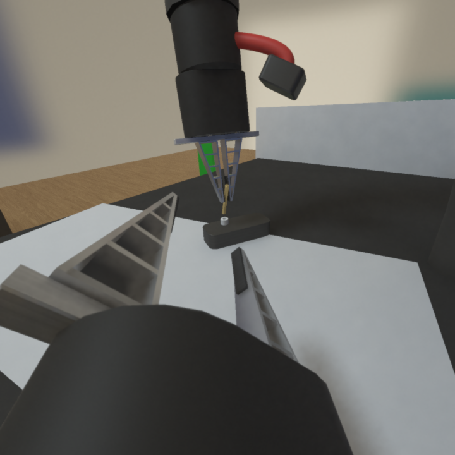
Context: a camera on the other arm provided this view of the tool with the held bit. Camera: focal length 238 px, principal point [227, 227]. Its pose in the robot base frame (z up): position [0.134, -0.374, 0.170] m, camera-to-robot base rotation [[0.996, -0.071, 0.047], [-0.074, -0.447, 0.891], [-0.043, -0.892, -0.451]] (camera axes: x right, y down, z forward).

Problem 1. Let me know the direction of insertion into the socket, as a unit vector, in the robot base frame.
[0.00, 0.00, -1.00]

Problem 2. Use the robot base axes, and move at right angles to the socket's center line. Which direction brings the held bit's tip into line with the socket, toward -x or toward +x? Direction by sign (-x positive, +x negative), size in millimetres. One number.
0

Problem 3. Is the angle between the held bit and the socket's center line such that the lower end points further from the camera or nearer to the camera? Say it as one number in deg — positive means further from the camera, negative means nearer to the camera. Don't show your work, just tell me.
20

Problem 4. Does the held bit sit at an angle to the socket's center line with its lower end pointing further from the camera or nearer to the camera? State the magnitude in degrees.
further, 20 degrees

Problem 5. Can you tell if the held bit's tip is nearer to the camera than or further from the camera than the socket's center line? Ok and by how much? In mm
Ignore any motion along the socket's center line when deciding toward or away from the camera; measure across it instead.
Unclear from this view: somewhere between 7 mm nearer and 8 mm further. I'd look again from closer, or from another side.

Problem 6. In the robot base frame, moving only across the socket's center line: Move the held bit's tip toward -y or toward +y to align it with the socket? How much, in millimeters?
Hard to tell from this view: probably between 11 mm -y and 4 mm +y. I'd look again from closer, or from another side.

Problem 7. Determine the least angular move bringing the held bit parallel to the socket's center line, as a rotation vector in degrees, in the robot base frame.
[-21, -7, 0]

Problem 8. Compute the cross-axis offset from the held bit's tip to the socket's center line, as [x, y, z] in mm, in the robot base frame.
[0.3, -2.5, 0.0]

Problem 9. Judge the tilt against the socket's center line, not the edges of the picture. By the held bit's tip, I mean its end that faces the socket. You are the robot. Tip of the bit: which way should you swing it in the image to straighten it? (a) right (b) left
a

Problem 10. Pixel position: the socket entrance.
[224, 218]

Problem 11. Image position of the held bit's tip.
[223, 213]

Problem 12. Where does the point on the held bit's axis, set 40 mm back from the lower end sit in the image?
[226, 190]

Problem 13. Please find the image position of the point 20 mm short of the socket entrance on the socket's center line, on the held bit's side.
[223, 205]

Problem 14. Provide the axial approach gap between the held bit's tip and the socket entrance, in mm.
7 mm

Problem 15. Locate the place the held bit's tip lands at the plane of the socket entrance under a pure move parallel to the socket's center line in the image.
[224, 218]
